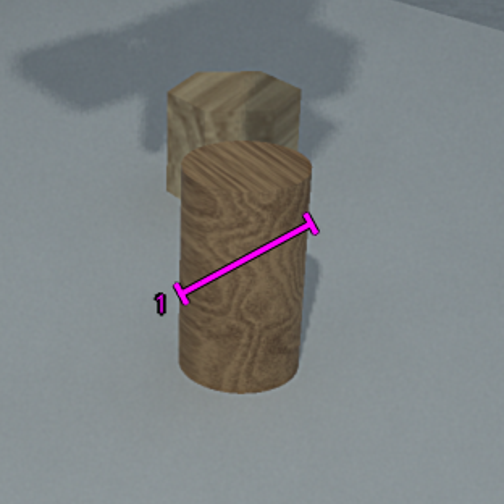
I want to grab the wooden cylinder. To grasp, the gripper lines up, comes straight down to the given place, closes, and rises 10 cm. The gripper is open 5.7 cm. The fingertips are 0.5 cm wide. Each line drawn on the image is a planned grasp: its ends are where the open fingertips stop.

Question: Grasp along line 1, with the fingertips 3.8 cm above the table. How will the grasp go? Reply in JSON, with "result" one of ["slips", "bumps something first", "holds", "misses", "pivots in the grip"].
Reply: {"result": "holds"}
